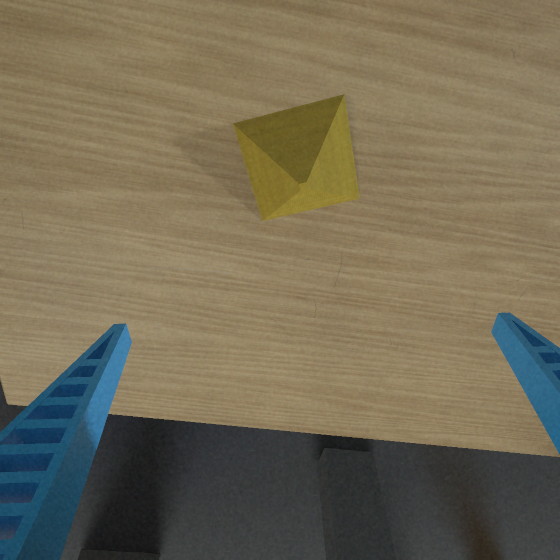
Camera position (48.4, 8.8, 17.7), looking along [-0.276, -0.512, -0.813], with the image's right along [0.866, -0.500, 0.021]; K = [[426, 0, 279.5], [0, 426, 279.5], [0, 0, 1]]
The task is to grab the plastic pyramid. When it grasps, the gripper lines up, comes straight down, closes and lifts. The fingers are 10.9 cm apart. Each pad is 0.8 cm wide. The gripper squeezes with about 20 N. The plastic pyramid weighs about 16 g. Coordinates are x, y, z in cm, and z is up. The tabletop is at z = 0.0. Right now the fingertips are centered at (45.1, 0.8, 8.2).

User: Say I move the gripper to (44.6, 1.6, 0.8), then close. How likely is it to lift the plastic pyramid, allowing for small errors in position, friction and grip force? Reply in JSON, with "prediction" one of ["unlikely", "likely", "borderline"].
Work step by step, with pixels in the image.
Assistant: Open fingertips: (152, 208) and (404, 201)
Their height above the table: 0.8 cm
Way in: clear.
The fingers overlap it by 0.7 cm from their tips.
They meet a corner or a slope.
That's too steep for friction to hold.
Answer: {"prediction": "unlikely"}

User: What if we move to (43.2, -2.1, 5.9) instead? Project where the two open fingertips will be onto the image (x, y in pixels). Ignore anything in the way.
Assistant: (158, 359) and (437, 350)

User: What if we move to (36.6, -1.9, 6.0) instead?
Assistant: (34, 413) and (288, 406)
